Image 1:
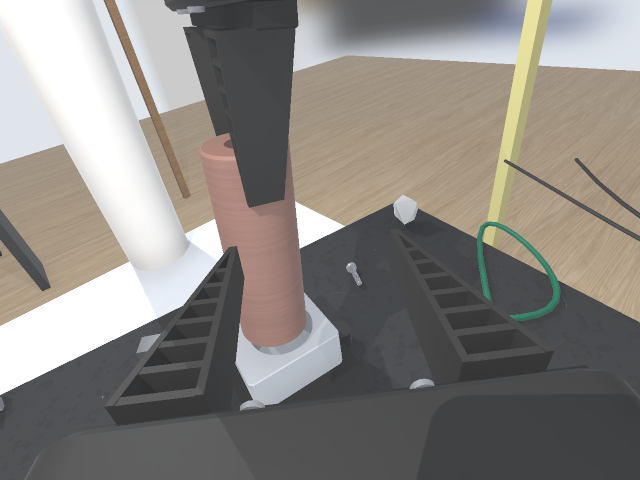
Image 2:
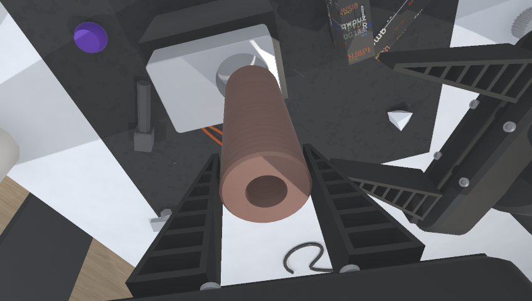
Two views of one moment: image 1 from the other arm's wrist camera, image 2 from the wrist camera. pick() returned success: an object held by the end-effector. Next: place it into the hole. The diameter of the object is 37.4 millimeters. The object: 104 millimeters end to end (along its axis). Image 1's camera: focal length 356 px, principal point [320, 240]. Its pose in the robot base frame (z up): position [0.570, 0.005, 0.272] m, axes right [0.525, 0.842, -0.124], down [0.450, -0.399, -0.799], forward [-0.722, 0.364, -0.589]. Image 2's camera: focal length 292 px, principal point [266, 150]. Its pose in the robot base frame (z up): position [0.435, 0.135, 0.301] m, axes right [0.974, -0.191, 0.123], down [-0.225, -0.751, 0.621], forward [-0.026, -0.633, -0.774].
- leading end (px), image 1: [274, 321]
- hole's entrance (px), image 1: [280, 327]
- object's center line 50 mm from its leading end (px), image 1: [262, 249]
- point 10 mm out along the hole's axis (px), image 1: [277, 316]
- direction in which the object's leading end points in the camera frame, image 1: [0.05, 0.84, 0.54]
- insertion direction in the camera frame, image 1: [0.12, 0.80, 0.59]
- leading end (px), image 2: [252, 91]
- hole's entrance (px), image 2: [243, 80]
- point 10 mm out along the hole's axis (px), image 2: [244, 86]
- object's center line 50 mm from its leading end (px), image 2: [257, 126]
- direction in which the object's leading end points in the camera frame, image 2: [-0.09, -0.55, 0.83]
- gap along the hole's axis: 13 mm
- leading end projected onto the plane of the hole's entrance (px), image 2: [250, 83]
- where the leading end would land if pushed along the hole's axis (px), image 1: [278, 335]

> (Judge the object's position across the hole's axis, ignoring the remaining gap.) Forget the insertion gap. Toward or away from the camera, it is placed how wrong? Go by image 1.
Too much toward the camera

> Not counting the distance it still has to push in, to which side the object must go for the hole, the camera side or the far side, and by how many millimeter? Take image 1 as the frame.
To the far side, 6 mm.

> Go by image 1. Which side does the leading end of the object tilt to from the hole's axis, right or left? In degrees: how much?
left, 5°

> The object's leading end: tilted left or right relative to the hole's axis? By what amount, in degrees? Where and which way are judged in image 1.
left, 5°

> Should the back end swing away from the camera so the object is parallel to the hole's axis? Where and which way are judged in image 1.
no

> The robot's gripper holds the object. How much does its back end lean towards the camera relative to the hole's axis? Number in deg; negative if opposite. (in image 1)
-2

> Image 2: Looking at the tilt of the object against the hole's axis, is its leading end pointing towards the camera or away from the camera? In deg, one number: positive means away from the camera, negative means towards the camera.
5
